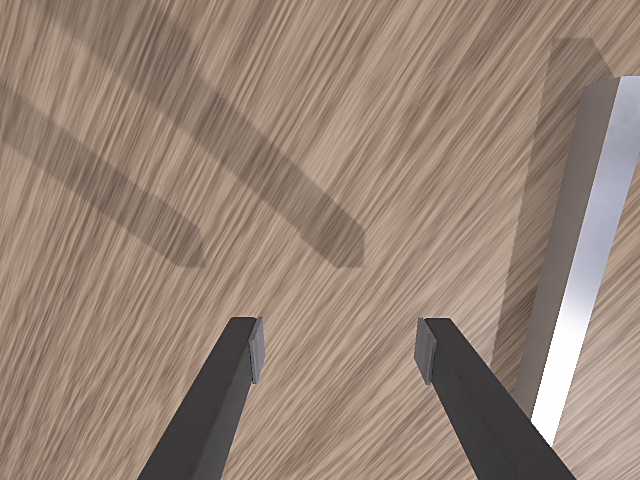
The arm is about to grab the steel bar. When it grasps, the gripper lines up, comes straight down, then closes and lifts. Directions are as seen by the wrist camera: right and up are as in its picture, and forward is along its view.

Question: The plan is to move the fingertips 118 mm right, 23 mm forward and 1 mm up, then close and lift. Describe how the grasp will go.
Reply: It's held firmly, and lifts cleanly.
